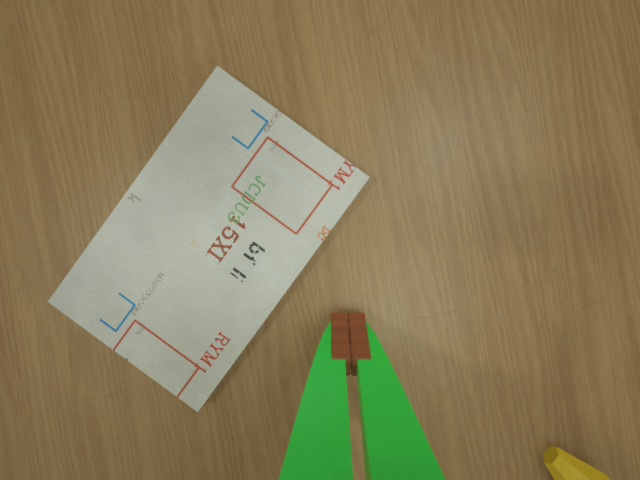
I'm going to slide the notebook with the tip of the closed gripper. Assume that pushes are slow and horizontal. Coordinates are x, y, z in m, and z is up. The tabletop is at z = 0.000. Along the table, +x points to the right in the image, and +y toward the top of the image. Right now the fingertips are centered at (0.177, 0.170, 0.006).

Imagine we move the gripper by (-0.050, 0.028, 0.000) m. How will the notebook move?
It slides along with almost no turn.

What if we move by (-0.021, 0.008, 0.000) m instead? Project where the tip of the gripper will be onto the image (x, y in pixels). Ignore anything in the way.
(303, 303)

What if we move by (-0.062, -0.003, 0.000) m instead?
(216, 326)

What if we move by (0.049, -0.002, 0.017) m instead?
(464, 333)

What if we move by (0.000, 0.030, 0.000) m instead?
(347, 257)
